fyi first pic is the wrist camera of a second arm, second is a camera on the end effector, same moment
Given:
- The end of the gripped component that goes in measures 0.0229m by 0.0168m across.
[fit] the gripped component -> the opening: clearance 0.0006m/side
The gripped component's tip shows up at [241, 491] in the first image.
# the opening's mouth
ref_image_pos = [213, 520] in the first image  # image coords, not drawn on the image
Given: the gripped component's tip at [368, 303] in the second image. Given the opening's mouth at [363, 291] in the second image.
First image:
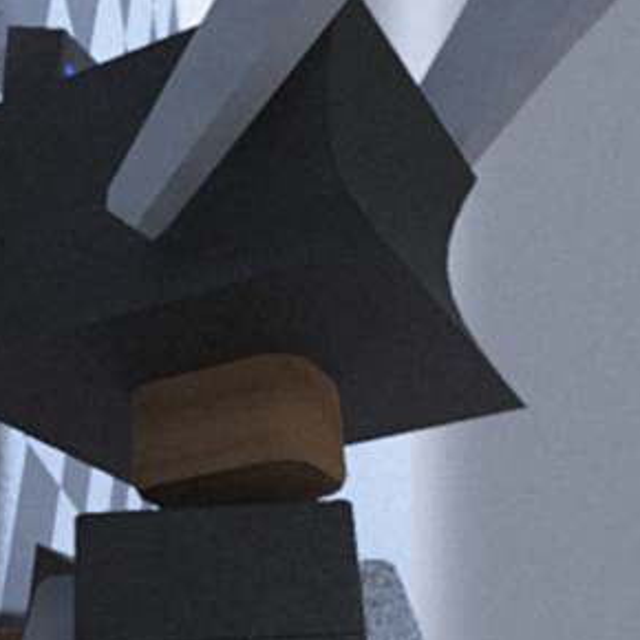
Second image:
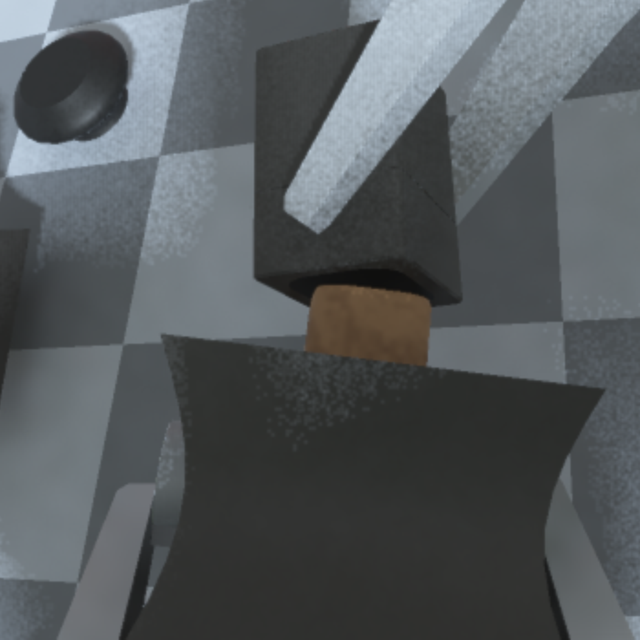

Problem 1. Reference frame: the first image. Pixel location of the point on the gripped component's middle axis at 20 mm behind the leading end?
[231, 332]
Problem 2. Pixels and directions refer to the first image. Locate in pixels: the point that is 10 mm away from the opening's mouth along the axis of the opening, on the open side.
[209, 433]
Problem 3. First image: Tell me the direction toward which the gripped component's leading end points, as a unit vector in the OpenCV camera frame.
[0.04, 0.83, -0.56]
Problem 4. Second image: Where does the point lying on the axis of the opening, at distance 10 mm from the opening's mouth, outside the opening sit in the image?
[366, 357]
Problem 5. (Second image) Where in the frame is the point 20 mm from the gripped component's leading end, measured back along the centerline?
[354, 444]
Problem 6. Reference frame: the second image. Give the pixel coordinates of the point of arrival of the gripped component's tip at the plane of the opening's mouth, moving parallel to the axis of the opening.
[367, 285]
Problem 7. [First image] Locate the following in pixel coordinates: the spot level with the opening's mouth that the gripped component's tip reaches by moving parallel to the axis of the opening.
[242, 516]
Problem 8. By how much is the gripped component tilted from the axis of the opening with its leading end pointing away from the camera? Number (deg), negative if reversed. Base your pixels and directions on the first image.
-8
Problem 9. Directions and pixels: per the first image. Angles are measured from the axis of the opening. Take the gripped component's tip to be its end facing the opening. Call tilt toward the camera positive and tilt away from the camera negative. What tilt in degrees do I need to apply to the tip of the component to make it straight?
-8°
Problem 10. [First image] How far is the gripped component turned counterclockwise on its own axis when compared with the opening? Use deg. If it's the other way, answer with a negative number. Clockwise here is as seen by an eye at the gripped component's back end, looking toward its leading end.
-27
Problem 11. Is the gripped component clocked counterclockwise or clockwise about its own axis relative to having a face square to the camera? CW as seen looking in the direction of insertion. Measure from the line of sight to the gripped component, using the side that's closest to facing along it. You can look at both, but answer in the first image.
clockwise
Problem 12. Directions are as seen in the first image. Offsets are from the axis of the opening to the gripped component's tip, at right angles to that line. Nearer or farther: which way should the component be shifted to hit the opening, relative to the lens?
Farther
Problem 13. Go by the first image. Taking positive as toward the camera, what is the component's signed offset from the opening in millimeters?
+2 mm
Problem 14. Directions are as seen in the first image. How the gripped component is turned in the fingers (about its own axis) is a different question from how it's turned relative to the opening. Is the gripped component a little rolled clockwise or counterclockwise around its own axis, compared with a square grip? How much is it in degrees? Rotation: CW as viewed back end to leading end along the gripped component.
4 deg clockwise
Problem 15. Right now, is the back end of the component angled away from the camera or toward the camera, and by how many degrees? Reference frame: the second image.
Away from the camera, 3 degrees
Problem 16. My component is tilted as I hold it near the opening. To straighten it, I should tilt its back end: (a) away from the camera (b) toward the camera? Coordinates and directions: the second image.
b
